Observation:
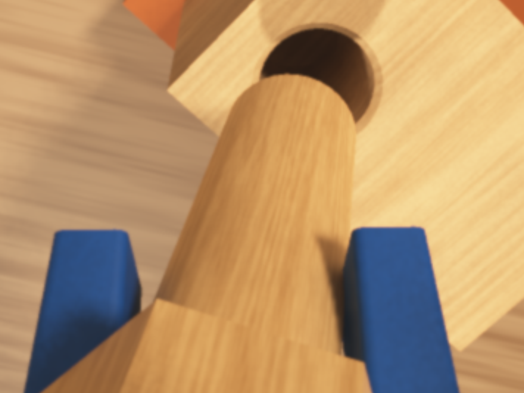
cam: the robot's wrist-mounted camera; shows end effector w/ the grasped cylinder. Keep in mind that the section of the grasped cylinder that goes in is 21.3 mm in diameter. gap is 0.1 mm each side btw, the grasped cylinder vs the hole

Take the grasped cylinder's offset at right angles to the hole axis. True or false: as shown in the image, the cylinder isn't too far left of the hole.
False

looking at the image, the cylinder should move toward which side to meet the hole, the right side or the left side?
the right side

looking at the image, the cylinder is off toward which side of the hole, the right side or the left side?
the left side

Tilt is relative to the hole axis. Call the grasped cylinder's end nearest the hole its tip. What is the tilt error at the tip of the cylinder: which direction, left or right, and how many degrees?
Right, 10°

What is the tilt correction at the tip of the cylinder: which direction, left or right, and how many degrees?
Left, 10°

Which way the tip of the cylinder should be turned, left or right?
It should be turned to the left.
